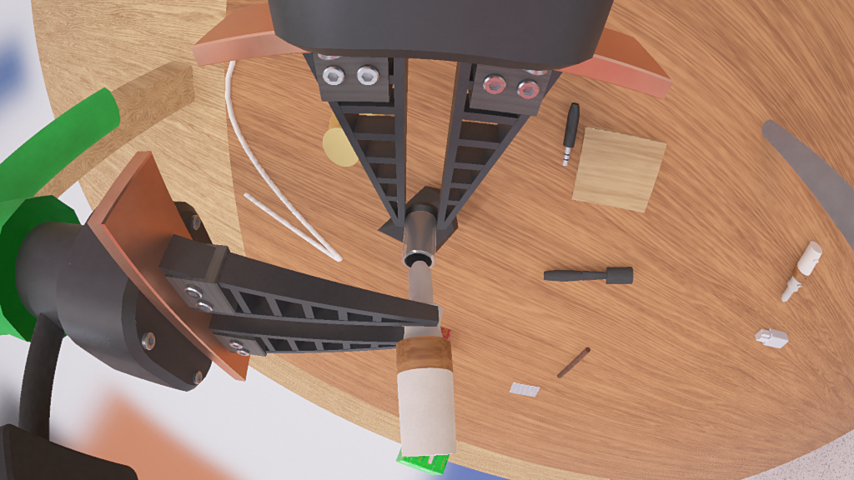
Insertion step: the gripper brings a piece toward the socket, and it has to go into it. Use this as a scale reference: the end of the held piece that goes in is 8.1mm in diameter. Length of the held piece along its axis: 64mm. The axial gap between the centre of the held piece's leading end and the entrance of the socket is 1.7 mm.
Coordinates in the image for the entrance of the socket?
x=418, y=261
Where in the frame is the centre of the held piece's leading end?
x=419, y=264
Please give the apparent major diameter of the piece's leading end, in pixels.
13
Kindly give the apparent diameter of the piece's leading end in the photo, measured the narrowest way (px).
7
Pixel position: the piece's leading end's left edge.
x=413, y=264
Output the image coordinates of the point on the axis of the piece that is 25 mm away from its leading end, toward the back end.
x=422, y=330
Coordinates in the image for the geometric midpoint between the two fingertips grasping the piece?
x=432, y=327
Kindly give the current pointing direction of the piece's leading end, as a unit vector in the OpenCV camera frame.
[-0.05, -0.79, 0.61]
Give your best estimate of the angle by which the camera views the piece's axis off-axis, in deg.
56
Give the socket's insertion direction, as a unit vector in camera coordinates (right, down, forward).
[0.04, -0.77, 0.64]
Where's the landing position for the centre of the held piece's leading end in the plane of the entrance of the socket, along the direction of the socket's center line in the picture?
x=419, y=260
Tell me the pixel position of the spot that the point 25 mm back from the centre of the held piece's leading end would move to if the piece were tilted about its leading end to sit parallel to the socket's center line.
x=415, y=329
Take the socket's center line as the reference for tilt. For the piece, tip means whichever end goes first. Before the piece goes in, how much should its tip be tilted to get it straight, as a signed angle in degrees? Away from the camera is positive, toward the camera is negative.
+2°
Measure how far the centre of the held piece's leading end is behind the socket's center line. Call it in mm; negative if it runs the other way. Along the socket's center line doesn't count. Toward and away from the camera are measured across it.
-0.7
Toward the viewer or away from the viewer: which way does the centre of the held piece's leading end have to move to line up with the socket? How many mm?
0.7 mm away
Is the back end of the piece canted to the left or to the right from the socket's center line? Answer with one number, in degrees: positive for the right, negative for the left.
5
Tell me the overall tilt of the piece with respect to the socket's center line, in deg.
5
